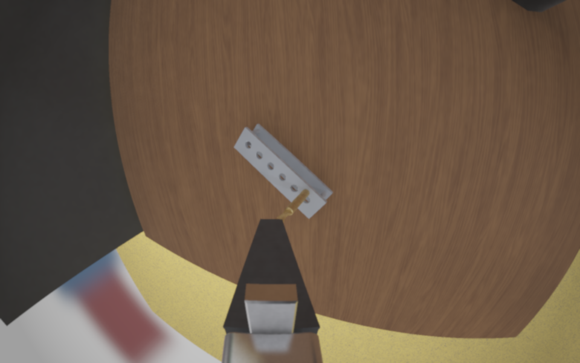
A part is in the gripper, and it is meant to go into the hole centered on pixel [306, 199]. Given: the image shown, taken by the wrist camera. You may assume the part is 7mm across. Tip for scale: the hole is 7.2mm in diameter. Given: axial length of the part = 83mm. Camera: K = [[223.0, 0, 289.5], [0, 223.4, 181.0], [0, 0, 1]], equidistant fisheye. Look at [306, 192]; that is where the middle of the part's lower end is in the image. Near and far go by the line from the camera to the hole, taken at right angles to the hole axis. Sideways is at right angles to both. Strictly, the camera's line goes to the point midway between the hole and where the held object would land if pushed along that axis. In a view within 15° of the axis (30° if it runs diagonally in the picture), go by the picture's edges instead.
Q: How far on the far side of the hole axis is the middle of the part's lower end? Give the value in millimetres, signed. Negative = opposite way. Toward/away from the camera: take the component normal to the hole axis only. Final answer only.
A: -6
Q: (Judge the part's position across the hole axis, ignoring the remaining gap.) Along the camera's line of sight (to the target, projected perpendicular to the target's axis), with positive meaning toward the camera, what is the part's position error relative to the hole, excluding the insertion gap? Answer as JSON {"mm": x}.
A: {"mm": 6}
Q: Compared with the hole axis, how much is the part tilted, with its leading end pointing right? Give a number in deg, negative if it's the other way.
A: 0
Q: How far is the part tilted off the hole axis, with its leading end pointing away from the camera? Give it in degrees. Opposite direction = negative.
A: 0
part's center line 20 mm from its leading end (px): [297, 201]
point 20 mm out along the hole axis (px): [297, 209]
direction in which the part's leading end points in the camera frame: [0.42, -0.36, 0.83]
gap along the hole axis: 0 mm
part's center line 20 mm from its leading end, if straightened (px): [297, 201]
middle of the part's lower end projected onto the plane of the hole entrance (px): [306, 192]
